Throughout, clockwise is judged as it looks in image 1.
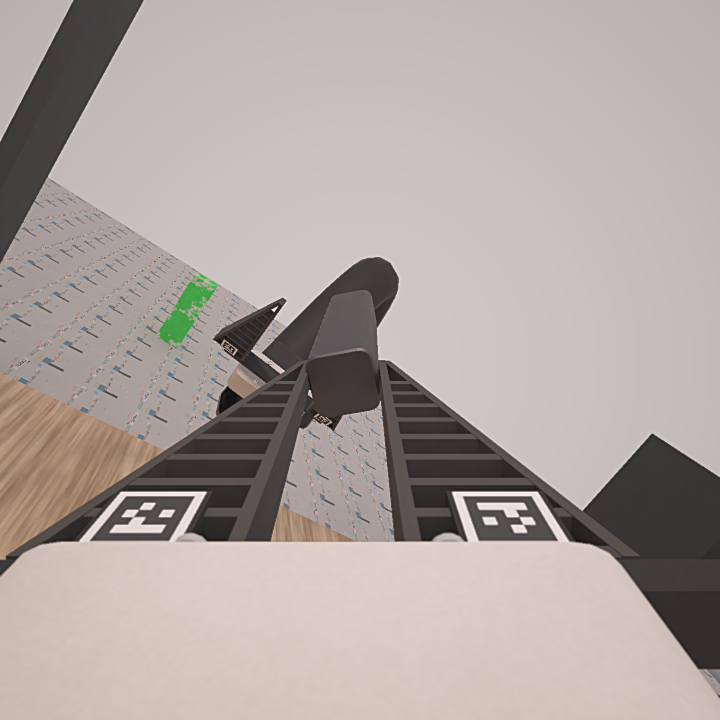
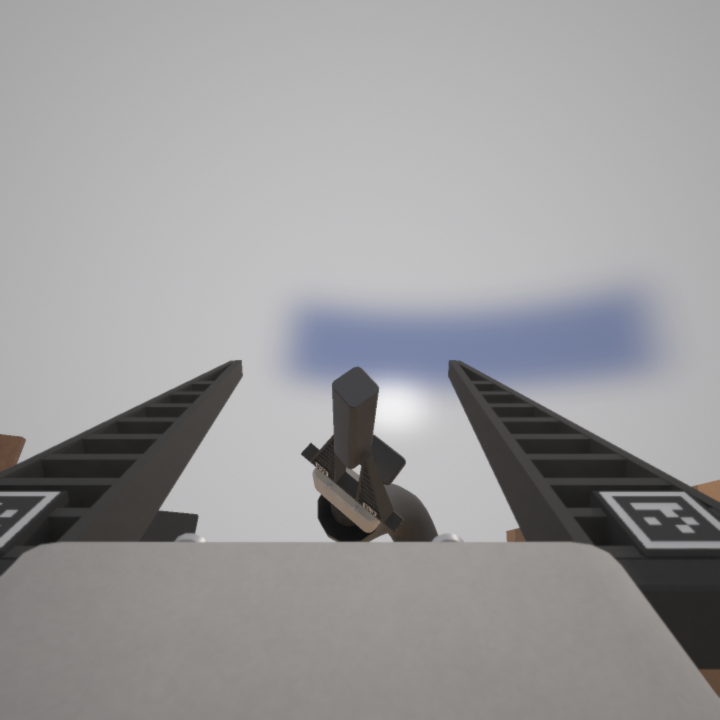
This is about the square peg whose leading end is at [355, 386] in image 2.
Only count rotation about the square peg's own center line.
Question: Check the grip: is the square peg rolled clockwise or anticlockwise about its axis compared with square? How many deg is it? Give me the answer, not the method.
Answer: Anticlockwise, 11°
